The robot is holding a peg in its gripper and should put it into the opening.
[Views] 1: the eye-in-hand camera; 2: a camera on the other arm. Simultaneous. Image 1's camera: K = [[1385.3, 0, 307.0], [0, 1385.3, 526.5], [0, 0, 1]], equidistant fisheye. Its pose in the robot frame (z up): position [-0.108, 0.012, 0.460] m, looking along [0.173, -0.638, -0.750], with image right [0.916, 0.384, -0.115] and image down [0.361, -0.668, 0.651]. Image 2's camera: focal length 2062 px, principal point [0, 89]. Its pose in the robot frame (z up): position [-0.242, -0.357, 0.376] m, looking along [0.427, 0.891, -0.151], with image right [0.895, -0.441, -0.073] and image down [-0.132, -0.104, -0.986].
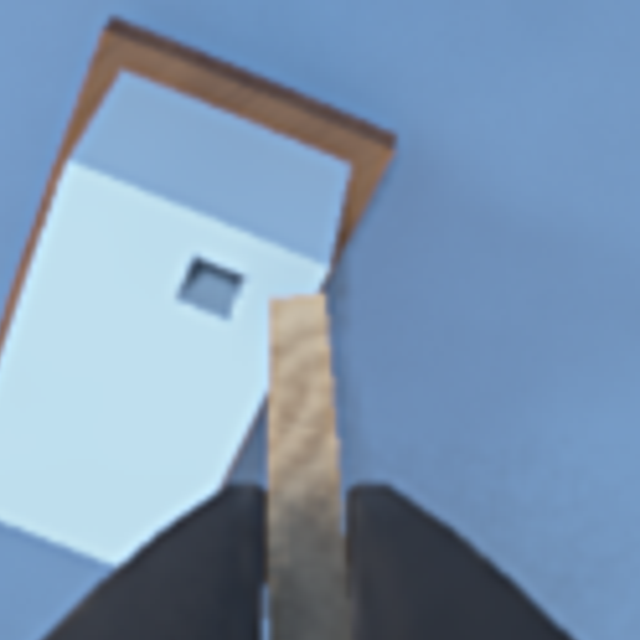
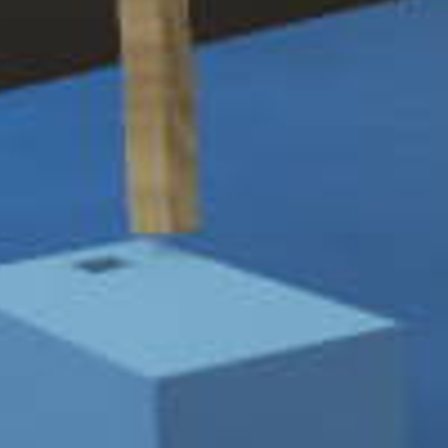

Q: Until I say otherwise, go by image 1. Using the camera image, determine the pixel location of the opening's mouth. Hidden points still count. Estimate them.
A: [211, 289]

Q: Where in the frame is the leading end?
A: [296, 318]

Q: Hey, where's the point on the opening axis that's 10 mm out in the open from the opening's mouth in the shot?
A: [198, 329]

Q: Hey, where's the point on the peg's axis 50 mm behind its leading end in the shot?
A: [305, 540]

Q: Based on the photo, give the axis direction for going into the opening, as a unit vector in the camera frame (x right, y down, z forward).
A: [0.11, -0.65, 0.75]

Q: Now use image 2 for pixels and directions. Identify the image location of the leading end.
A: [164, 233]

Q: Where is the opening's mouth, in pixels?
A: [105, 264]

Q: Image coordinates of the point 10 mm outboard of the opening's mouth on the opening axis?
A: [100, 199]

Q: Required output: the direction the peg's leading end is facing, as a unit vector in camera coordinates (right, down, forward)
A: [0.05, 1.00, -0.01]

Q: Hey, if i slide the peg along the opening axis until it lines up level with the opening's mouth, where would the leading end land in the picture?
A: [165, 248]

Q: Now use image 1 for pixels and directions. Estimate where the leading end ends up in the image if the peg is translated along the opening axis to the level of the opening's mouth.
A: [298, 309]

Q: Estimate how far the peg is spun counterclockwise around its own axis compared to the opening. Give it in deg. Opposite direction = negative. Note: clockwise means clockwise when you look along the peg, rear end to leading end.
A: 24

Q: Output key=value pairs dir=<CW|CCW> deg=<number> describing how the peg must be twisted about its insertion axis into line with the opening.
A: dir=CW deg=24

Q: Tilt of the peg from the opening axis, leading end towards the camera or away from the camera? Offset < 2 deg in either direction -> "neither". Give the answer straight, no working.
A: away

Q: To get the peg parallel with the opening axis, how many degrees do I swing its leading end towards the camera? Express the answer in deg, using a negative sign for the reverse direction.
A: 7

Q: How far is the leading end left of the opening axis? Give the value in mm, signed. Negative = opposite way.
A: -12.2

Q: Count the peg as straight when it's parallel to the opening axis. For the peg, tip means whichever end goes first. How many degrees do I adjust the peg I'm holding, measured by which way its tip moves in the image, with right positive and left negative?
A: 7°

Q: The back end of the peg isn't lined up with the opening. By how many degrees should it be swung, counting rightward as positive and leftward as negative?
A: -7°

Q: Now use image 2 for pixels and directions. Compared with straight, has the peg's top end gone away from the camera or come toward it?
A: Away

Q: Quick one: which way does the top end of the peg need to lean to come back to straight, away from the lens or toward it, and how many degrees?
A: Toward the lens, 10°
